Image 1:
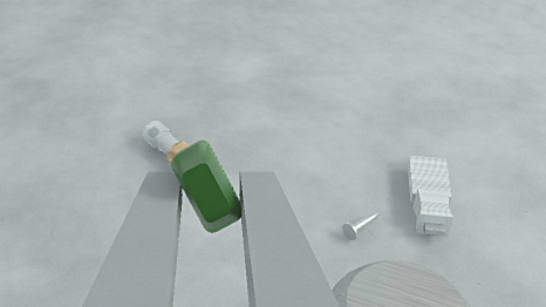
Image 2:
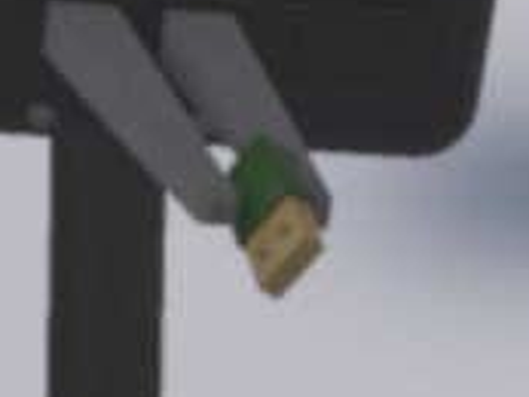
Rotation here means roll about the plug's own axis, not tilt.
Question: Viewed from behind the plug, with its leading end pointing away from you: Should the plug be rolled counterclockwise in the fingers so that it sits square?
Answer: no
